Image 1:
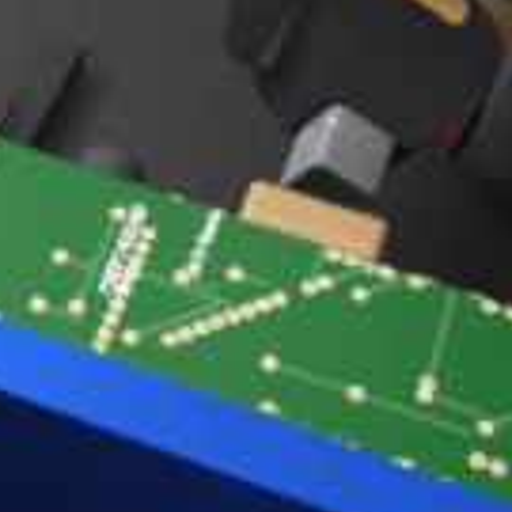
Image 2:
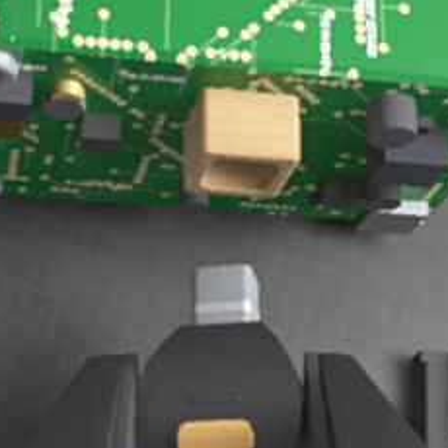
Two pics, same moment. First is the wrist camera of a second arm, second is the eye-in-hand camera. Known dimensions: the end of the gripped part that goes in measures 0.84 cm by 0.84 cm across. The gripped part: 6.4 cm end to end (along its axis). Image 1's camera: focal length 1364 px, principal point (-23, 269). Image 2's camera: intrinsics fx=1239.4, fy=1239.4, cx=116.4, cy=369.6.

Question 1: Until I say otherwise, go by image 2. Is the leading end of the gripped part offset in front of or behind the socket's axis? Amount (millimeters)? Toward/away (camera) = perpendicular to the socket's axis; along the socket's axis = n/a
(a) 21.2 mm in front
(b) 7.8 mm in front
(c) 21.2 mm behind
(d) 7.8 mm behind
d
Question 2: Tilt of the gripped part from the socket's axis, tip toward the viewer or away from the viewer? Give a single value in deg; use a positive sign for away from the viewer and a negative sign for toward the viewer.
0
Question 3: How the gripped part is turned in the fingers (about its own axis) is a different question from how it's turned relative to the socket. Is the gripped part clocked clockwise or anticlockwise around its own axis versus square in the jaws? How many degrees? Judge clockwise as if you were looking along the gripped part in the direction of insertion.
anticlockwise, 11°
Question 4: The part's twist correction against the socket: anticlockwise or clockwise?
The twist correction is clockwise.
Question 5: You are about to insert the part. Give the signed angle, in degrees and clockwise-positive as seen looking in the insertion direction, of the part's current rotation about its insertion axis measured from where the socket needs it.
-24°
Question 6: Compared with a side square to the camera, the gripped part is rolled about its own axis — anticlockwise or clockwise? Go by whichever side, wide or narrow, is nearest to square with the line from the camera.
anticlockwise
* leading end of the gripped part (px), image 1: (326, 195)
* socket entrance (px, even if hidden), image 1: (308, 237)
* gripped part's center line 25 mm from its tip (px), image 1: (382, 36)
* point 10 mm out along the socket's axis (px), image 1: (334, 163)
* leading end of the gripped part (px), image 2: (225, 276)
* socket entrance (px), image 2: (240, 176)
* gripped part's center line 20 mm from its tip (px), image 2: (226, 411)
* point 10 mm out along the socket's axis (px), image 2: (240, 243)
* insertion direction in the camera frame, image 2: [0.02, -0.96, 0.28]
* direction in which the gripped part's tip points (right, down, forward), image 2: [0.02, -0.96, 0.28]
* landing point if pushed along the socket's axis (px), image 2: (224, 199)
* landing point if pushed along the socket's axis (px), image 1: (296, 280)
